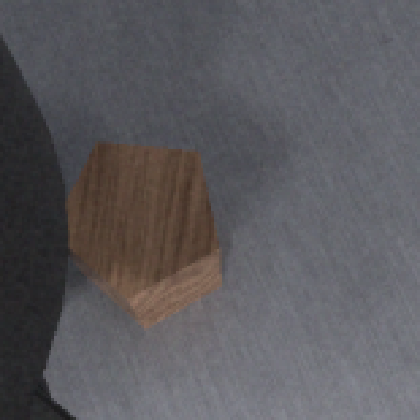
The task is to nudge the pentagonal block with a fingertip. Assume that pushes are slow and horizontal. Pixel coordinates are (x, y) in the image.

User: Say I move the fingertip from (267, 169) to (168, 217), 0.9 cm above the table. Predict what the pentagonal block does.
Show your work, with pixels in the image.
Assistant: In the image, it goes mostly left.
The center of mass is at (147, 237). Projected to the push's height, it's at (151, 247).
The push's line passes above the center of mass.
Pushing left, above the center of mass, turns it counterclockwise.
Answer: It slides, and turns counterclockwise by about 35° (seen from above).
